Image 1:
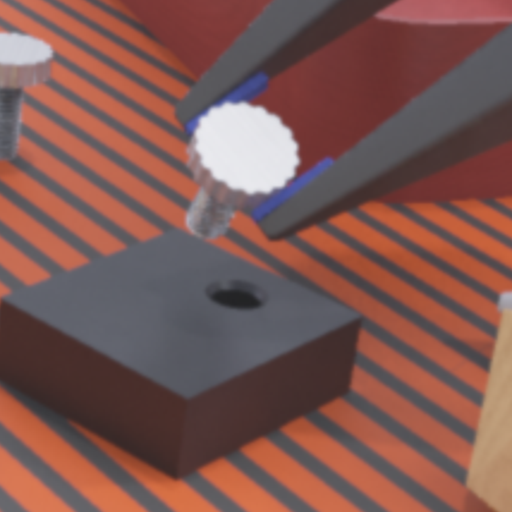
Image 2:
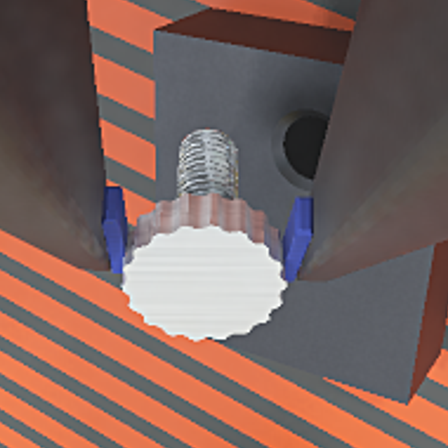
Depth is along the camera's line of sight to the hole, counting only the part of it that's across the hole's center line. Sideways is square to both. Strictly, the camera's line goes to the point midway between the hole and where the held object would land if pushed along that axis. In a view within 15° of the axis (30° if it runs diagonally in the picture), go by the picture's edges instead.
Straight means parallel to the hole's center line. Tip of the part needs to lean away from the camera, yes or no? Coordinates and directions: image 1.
No
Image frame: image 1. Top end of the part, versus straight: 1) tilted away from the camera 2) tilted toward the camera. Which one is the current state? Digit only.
2
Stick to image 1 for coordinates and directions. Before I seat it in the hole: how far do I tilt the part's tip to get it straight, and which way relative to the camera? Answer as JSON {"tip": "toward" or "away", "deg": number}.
{"tip": "toward", "deg": 30}
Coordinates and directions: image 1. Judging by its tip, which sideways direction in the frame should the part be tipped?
Right
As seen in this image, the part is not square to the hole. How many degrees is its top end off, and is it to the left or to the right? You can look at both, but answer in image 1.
13 degrees, to the right
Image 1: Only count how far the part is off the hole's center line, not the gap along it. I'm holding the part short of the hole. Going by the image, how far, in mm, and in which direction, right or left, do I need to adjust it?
7.7 mm, right
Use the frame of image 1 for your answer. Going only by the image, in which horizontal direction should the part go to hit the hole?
Rightward
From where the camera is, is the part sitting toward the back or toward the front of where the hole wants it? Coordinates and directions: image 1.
back
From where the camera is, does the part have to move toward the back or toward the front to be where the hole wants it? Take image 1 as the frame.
front
